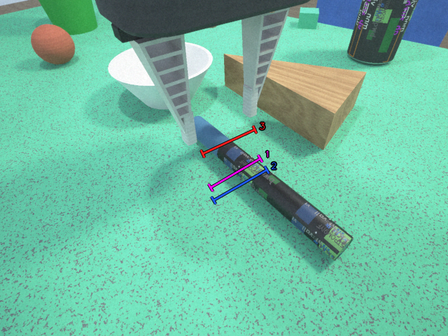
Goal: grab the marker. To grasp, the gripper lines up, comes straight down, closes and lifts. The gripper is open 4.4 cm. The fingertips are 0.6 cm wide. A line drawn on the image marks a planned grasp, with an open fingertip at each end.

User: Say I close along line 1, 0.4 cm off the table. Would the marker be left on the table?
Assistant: No.
